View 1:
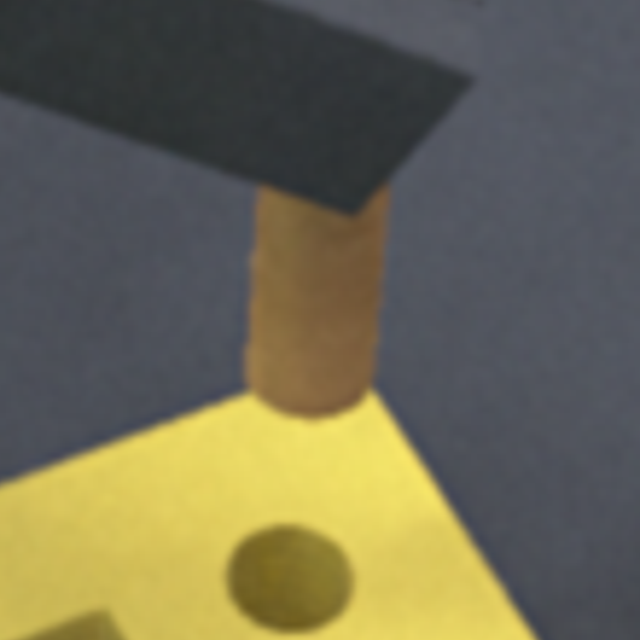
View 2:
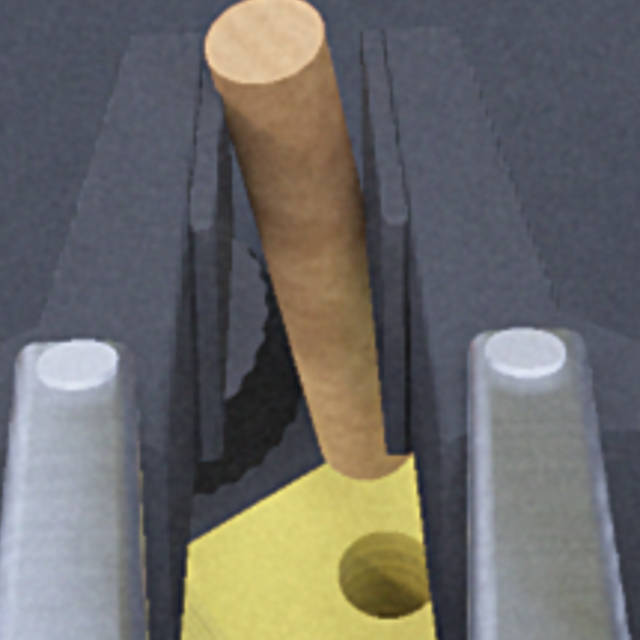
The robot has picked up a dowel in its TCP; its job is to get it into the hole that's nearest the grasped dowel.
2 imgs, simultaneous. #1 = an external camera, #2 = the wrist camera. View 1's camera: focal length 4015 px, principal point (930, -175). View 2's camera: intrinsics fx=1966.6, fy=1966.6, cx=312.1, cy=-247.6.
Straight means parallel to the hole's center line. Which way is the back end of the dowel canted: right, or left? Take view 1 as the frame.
It's canted left.
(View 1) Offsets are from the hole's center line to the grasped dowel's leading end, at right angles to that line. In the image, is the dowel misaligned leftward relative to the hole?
Yes
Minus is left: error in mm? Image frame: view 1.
-2.2 mm
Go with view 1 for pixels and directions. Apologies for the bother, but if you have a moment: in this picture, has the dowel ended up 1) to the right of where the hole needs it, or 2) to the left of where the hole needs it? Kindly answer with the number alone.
2
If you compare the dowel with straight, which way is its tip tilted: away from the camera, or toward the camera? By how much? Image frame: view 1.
Toward the camera, 8 degrees
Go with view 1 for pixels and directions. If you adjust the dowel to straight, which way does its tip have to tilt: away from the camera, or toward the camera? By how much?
Away from the camera, 8 degrees
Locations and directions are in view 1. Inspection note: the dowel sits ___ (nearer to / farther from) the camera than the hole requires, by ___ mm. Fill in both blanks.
Farther from, 1.8 mm
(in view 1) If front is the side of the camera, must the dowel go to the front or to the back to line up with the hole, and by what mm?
To the front, 1.8 mm.
